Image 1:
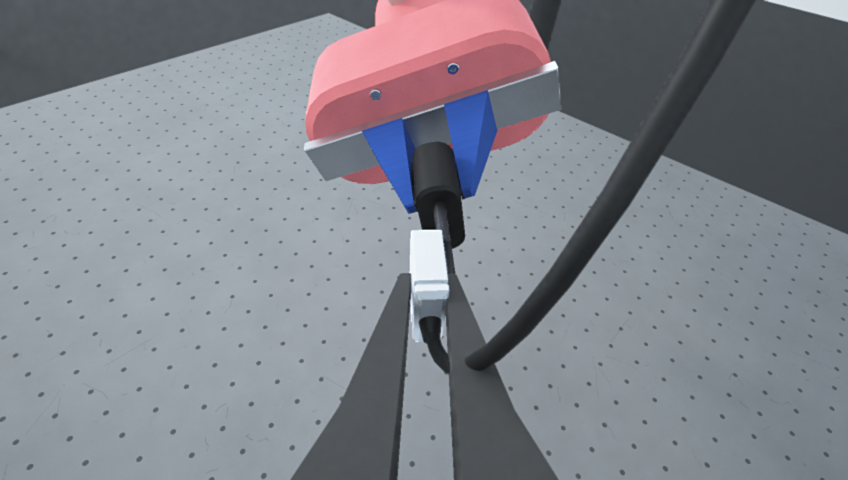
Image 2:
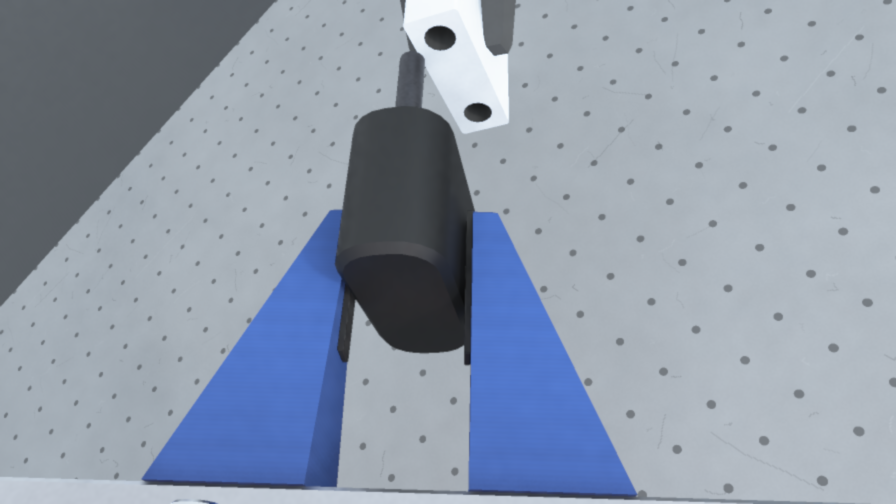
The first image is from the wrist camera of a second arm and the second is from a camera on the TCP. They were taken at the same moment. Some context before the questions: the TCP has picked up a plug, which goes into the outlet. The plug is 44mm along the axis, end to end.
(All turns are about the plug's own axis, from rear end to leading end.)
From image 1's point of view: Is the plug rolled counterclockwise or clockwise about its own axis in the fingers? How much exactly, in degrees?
10 degrees clockwise
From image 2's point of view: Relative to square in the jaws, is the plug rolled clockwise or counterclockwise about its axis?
Counterclockwise
